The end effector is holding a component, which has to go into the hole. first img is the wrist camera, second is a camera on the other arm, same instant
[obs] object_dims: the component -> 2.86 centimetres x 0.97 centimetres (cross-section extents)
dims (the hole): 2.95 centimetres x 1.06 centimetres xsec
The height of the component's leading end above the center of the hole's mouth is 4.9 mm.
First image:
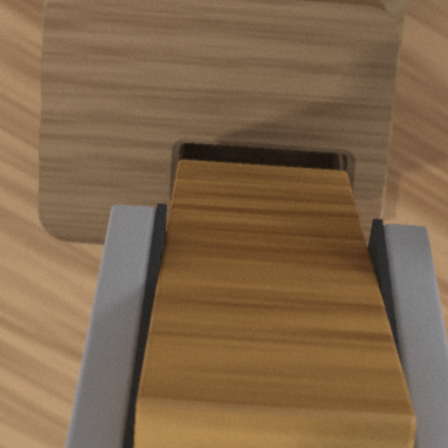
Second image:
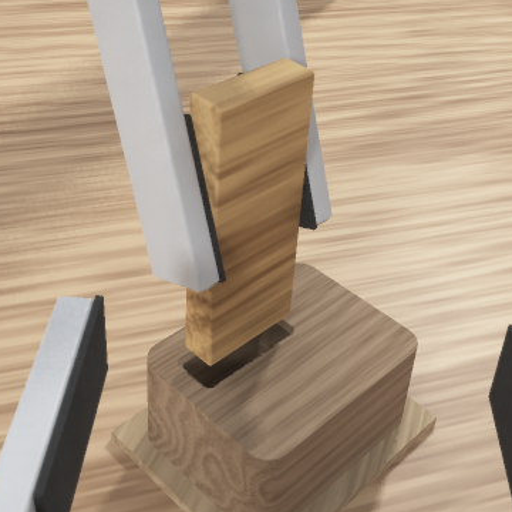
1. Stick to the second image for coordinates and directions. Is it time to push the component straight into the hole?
Yes. It's lined up and straight, so push it straight in.

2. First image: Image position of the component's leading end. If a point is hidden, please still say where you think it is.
(260,190)

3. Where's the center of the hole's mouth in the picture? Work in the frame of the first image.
(261,179)

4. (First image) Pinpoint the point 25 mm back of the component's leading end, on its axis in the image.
(263,254)

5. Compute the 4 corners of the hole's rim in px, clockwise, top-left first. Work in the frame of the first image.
(179,144), (349,156), (343,213), (175,201)

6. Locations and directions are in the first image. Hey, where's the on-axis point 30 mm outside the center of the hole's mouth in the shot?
(265,253)

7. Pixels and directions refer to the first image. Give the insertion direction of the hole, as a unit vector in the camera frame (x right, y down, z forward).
[0.01, -0.22, 0.98]

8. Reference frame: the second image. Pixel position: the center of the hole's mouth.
(237,345)

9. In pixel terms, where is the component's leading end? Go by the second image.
(239,330)

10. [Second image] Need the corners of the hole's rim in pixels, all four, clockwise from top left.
(180,362), (263,309), (291,330), (208,386)

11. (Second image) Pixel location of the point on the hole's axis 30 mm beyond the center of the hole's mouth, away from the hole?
(243,254)

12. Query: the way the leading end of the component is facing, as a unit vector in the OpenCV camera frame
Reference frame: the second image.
[-0.07, 0.85, 0.52]

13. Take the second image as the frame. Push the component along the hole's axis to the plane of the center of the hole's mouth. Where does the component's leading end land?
(238,344)

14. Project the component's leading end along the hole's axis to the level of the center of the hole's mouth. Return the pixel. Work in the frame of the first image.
(260,180)
